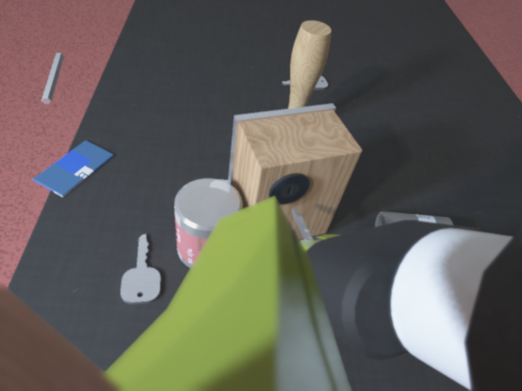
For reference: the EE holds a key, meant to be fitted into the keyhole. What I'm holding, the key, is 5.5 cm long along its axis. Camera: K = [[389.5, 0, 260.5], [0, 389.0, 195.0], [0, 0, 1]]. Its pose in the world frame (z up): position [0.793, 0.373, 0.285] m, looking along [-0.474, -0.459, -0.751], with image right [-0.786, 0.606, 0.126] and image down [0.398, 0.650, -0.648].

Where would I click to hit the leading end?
(293, 209)

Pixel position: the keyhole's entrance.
(290, 190)

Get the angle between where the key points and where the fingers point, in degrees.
47

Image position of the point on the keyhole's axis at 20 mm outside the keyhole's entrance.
(302, 214)

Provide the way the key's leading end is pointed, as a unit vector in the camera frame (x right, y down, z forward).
[-0.34, -0.74, 0.58]

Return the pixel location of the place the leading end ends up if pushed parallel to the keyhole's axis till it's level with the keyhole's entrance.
(286, 195)

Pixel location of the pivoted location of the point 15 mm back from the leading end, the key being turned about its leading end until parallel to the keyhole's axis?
(303, 227)

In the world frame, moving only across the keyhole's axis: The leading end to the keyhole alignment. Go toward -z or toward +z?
+z

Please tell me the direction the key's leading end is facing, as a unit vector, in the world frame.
[-0.31, -0.95, 0.00]

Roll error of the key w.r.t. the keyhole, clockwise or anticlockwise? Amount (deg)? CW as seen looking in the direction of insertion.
Hard to tell from this view: probably between 5° clockwise and 32° anticlockwise. I'd look again from closer, or from another side.

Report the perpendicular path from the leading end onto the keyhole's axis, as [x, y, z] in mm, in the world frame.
[-1.3, 0.4, 4.3]

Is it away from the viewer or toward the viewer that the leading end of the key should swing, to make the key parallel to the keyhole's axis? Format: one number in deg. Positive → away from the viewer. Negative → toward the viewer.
0

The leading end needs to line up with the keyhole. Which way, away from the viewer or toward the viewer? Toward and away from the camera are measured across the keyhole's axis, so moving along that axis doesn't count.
Toward

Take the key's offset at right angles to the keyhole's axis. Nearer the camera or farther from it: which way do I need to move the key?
Nearer the camera.
